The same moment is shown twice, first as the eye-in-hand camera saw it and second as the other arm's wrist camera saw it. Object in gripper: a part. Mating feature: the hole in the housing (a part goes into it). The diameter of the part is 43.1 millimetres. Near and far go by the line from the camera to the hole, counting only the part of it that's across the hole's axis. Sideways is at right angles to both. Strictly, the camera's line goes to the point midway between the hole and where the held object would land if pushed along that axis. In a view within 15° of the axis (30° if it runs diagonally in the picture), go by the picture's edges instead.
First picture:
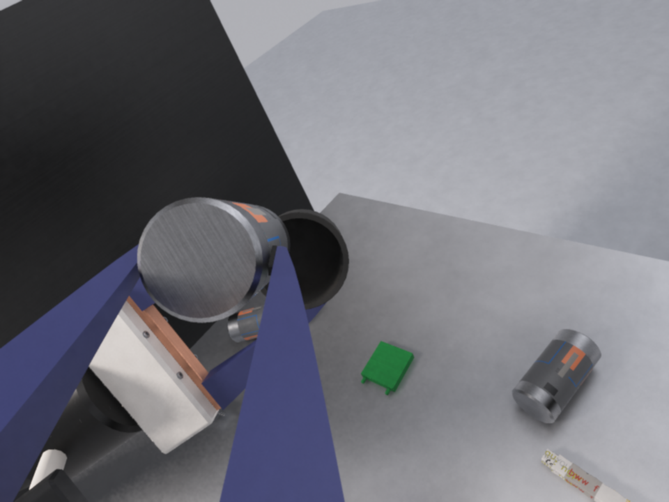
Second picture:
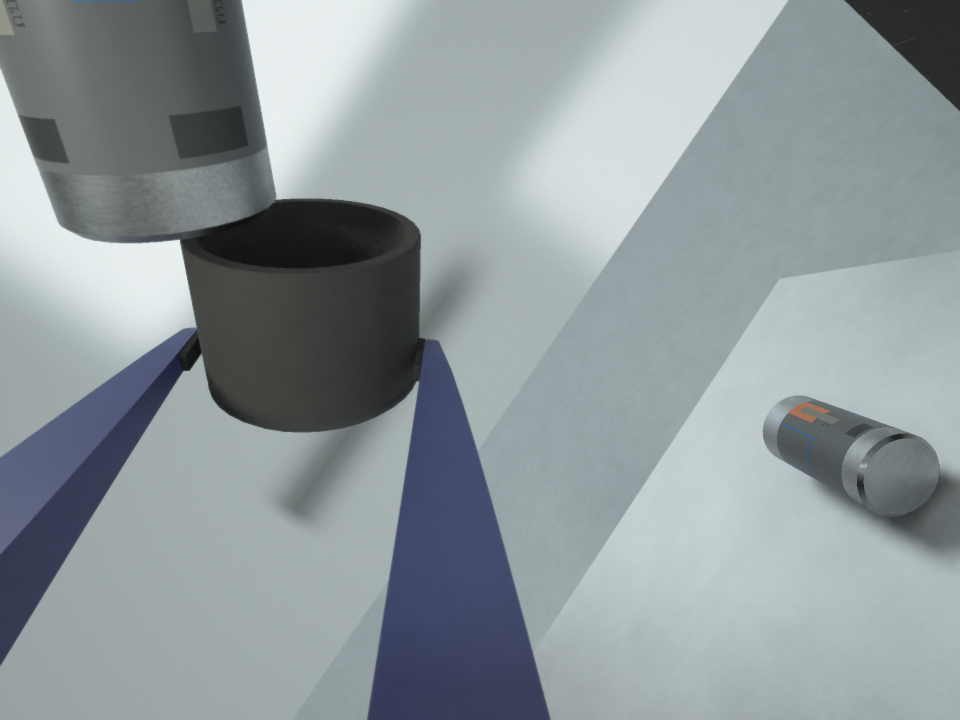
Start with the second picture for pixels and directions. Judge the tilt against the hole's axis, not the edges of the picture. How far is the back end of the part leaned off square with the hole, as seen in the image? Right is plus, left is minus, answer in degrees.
-4°
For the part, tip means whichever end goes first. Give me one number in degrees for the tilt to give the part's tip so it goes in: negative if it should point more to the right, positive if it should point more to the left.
+4°
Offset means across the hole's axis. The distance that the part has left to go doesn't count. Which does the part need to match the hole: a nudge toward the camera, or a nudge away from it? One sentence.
It needs a nudge away from the camera.
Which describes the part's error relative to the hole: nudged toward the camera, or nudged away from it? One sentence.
It's nudged toward the camera.
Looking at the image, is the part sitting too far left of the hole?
Yes
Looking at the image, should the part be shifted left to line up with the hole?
No
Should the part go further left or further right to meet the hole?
right
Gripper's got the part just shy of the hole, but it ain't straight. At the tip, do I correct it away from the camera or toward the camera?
Away
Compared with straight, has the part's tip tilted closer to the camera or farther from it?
Closer to the camera.
